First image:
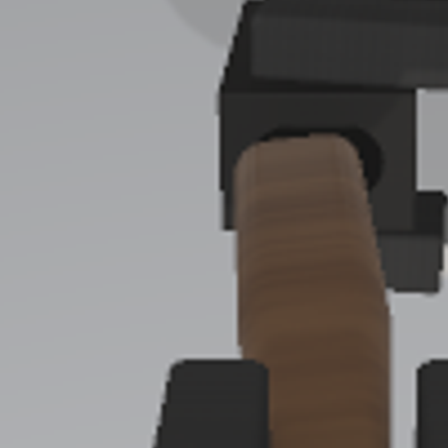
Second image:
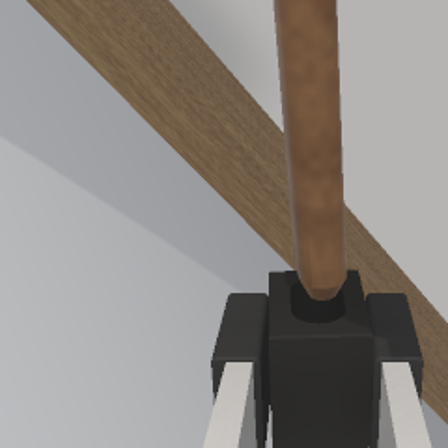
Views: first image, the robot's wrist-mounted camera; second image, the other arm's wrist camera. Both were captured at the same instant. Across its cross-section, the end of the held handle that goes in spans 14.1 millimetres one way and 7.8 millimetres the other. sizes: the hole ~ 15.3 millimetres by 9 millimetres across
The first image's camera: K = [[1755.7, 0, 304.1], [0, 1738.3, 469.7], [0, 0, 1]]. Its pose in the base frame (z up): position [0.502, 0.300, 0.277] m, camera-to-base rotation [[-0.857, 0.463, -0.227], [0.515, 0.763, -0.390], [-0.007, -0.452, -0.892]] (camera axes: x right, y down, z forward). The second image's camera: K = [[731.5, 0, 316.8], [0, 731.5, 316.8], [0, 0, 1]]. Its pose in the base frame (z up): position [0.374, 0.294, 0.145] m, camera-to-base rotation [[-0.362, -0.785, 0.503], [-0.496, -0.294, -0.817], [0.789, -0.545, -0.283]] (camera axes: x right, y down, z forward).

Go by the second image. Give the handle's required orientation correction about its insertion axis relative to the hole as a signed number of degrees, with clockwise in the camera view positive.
6°
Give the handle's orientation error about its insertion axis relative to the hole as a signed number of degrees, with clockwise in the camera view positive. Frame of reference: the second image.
-6°
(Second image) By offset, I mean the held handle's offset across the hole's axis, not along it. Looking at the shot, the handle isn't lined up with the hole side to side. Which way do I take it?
Left
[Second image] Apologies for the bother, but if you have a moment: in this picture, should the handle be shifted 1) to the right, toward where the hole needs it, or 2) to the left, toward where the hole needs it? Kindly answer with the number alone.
2
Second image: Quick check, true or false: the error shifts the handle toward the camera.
False
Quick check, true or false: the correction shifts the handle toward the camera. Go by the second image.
True
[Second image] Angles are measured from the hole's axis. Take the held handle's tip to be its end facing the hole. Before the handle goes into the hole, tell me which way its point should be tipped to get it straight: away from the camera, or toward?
Toward
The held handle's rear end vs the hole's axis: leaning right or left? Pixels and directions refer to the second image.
Left
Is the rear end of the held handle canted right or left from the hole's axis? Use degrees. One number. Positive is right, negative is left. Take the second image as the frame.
-3
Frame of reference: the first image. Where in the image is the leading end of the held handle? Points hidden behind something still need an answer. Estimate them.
(297, 159)
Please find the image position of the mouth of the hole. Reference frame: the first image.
(317, 163)
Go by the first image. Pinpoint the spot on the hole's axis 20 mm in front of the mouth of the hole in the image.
(315, 213)
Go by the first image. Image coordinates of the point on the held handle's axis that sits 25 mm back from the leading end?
(304, 237)
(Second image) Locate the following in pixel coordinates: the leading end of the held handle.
(320, 287)
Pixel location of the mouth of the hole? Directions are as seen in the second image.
(317, 299)
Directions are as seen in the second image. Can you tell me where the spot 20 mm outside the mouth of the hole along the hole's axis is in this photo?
(317, 186)
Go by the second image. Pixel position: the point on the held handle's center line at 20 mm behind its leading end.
(314, 177)
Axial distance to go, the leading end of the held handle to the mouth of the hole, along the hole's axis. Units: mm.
1 mm
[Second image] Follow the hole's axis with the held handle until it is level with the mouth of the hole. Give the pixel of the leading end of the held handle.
(320, 293)
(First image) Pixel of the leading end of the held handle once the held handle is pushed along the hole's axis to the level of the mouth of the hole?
(297, 157)
